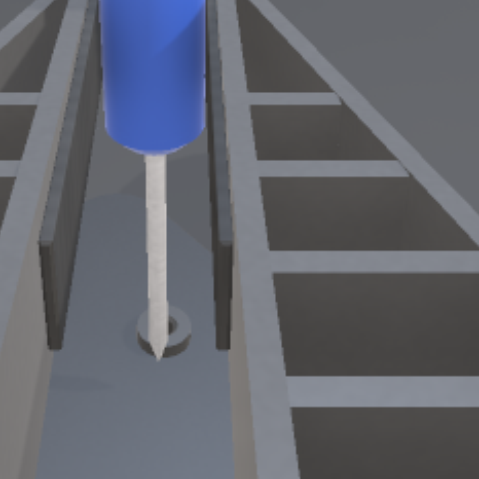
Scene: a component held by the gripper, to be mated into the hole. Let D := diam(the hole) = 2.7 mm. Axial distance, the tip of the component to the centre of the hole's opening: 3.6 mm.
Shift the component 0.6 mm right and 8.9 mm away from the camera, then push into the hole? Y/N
No. Tilt the component's rear end 2° towards the camera, pivoting on its tip. Then make that move, and slide it straight in.
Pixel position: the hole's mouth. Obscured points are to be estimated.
[164, 325]
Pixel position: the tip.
[158, 359]
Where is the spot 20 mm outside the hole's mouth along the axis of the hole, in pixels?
[167, 213]
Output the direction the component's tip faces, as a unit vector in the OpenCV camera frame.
[0.00, 0.89, 0.46]
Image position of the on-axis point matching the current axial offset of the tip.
[164, 306]
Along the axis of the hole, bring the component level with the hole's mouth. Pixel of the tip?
[158, 378]
